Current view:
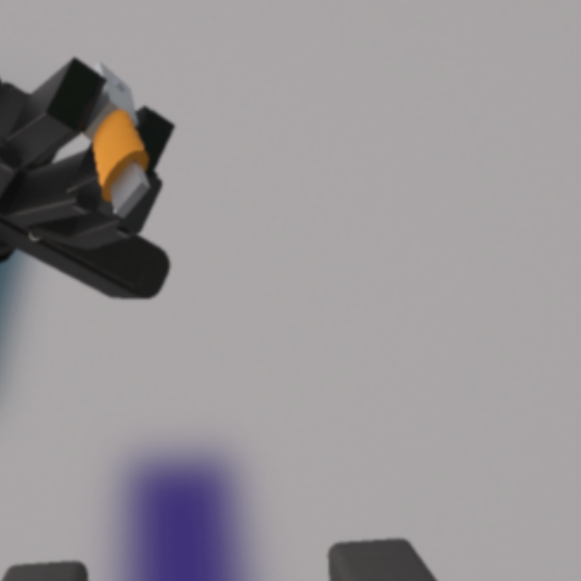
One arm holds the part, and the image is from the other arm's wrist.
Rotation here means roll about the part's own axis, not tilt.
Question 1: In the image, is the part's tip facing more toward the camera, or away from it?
Toward
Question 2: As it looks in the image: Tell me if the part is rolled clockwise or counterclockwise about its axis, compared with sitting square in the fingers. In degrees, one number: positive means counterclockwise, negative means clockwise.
-7
